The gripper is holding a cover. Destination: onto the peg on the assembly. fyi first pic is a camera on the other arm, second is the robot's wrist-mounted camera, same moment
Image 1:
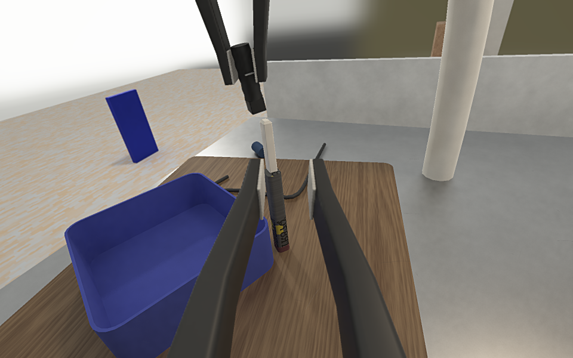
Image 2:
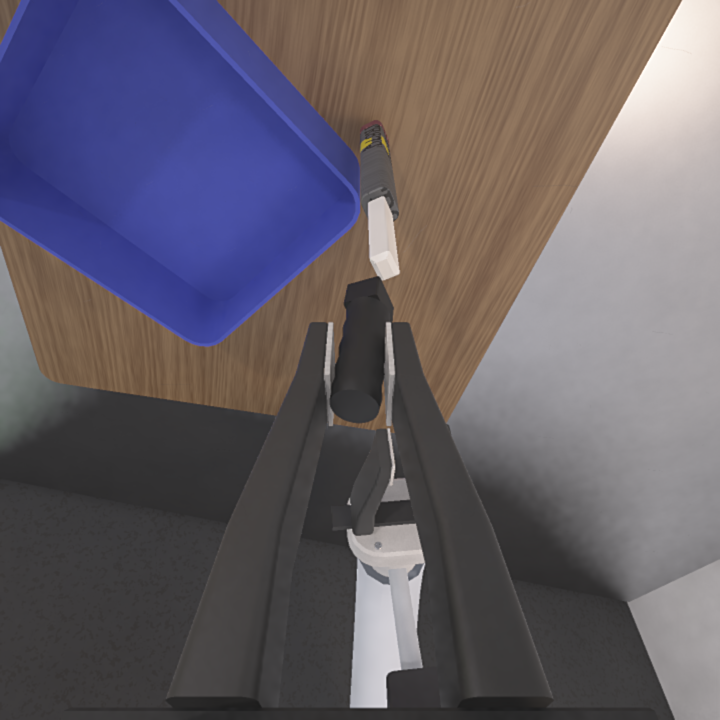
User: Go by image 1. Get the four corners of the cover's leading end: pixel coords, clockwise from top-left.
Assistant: (247,110), (261,105), (266,110), (252,115)
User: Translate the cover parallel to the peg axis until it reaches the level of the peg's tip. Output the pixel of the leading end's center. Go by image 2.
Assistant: (370,280)
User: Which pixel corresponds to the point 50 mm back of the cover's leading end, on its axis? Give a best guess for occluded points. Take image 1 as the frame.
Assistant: (239,45)
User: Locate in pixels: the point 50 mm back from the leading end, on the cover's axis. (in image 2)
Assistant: (354,406)
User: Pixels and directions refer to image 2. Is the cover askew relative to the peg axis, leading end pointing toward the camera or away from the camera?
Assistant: toward
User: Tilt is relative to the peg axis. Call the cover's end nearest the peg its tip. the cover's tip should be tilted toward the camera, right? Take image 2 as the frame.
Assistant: no
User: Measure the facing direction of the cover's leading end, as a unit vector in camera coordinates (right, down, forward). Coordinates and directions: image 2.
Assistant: [0.11, -0.71, 0.70]
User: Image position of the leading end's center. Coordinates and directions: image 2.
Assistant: (371,296)
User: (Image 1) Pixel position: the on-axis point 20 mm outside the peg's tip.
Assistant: (262,96)
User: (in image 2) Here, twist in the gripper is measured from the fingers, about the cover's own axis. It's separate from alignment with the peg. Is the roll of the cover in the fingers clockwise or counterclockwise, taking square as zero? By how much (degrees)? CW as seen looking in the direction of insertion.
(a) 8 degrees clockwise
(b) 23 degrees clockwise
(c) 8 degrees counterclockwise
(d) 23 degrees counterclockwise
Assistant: d
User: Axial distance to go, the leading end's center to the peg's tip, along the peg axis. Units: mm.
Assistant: 10.6 mm
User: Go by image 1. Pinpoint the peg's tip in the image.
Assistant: (265,119)
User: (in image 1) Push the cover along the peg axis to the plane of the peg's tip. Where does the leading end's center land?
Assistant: (258,122)
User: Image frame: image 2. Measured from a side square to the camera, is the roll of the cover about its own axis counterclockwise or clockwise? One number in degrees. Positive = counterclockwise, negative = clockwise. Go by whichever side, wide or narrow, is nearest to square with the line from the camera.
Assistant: 28
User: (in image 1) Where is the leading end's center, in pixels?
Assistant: (257,110)
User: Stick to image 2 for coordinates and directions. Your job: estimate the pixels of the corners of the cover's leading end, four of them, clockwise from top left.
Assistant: (346,284), (379,274), (394,308), (363,316)
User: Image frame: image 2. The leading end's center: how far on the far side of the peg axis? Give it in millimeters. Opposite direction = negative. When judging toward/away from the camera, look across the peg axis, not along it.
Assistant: 4.4
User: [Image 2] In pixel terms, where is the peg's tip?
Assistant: (385,268)
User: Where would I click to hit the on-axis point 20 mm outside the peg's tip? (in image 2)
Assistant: (387,300)
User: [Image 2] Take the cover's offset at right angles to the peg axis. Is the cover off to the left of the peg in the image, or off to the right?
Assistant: It's off to the left.
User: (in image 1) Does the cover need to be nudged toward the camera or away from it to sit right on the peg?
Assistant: Away from it
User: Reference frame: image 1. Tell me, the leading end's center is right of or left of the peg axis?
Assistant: left
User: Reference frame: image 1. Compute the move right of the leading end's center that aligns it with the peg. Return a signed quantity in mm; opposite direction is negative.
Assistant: 5.8
